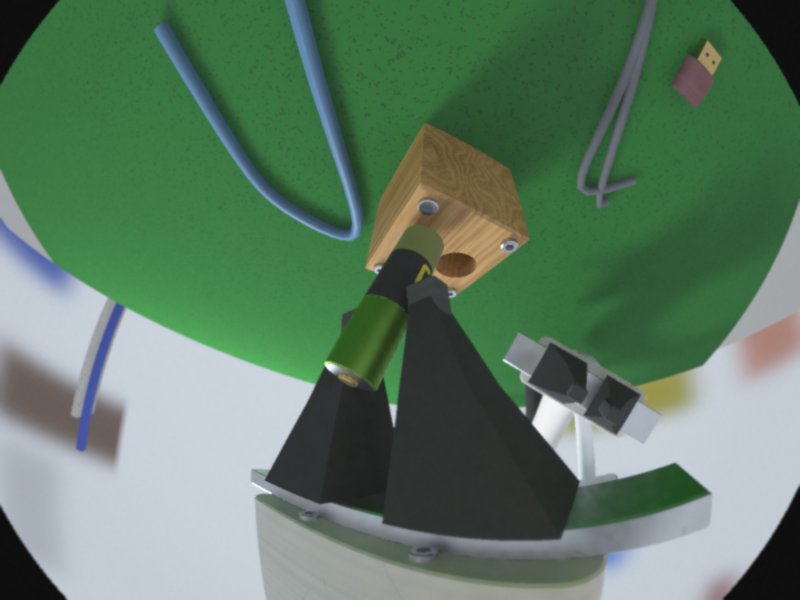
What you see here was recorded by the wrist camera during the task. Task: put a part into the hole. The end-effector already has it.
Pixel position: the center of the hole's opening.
[455, 265]
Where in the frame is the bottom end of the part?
[423, 241]
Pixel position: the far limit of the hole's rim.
[454, 277]
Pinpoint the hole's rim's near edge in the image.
[457, 252]
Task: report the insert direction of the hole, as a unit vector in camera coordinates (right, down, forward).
[0.11, -0.86, 0.49]
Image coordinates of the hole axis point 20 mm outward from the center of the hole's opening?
[456, 311]
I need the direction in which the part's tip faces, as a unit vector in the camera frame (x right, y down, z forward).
[0.41, -0.75, 0.51]
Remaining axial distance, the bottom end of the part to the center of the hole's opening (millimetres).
4.4 mm
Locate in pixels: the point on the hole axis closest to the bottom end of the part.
[456, 275]
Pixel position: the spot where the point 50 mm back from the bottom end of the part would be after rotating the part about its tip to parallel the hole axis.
[411, 398]
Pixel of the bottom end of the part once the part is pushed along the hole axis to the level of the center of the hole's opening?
[424, 231]
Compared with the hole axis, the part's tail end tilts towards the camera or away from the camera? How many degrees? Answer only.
Towards, 7°
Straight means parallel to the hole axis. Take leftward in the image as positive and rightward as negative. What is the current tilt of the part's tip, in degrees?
-17°
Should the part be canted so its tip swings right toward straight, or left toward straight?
Left
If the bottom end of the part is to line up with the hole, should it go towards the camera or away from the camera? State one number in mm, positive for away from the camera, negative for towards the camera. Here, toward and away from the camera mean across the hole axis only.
19.2
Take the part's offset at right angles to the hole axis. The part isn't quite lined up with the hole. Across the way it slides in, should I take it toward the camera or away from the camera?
away
